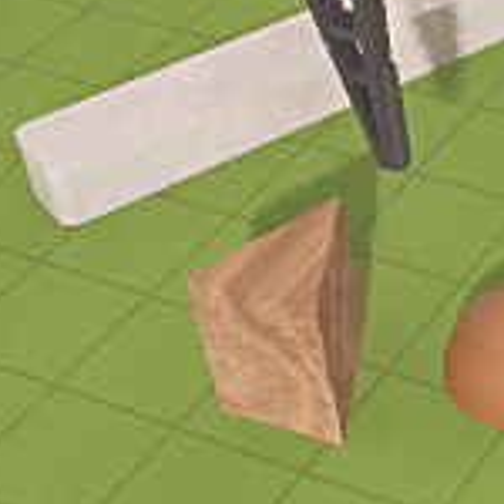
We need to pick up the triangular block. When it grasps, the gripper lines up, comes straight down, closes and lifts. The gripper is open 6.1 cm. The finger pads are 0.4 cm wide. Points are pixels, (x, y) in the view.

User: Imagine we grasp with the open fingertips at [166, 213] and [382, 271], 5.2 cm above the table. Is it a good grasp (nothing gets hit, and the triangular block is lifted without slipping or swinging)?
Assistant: No.
